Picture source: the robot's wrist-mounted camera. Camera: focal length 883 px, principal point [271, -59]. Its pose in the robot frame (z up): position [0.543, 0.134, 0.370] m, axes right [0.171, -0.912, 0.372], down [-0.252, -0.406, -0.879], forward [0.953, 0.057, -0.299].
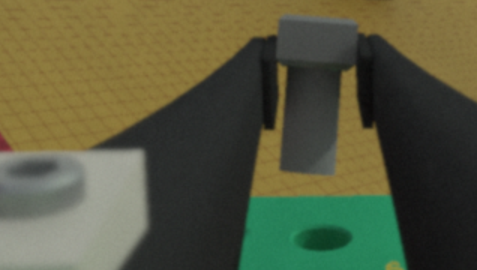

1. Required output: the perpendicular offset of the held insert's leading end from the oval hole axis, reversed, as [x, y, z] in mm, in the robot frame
[-2.7, -2.4, 0.9]
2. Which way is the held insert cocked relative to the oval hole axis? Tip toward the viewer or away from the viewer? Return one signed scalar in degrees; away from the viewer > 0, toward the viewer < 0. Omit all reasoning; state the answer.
-27
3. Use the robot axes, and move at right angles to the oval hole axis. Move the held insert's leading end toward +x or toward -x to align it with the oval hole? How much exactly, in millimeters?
-x, 2.7 mm
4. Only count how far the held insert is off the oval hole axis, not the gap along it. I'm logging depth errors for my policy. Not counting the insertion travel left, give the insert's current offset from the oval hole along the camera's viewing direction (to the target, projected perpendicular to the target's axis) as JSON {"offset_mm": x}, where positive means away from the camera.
{"offset_mm": 3.0}
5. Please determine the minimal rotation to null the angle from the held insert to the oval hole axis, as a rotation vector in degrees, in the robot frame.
[-2, -25, 11]
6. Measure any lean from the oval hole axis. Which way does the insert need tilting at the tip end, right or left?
Right
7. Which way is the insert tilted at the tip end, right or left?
Left
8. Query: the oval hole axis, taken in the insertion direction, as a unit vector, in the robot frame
[0.04, -0.41, -0.91]
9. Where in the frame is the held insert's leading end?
[307, 172]
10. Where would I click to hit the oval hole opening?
[321, 237]
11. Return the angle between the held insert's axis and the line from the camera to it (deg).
85 degrees
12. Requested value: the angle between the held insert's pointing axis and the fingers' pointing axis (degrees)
105 degrees
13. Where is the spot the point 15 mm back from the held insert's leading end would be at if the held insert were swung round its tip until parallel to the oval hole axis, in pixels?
[304, 94]
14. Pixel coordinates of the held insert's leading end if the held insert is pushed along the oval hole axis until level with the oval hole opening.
[308, 227]
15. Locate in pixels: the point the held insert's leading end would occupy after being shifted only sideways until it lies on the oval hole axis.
[319, 181]
